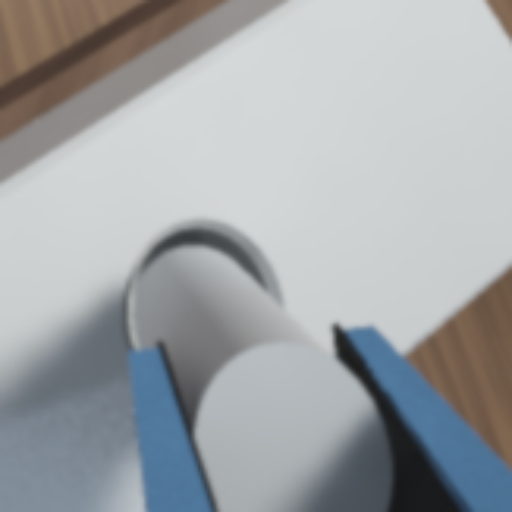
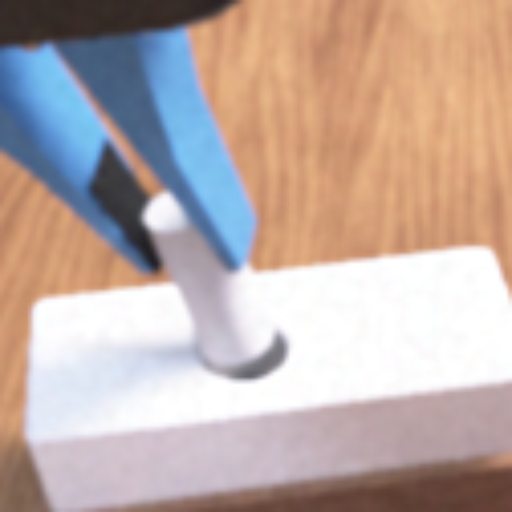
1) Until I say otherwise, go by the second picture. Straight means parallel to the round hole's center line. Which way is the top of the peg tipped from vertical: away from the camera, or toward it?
away
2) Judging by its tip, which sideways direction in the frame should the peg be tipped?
Left
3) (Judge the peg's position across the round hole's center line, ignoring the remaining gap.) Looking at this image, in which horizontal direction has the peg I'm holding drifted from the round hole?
To the left.
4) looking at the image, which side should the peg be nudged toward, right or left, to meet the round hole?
right
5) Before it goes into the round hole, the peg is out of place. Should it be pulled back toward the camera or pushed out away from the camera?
Pulled back
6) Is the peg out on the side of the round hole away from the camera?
Yes
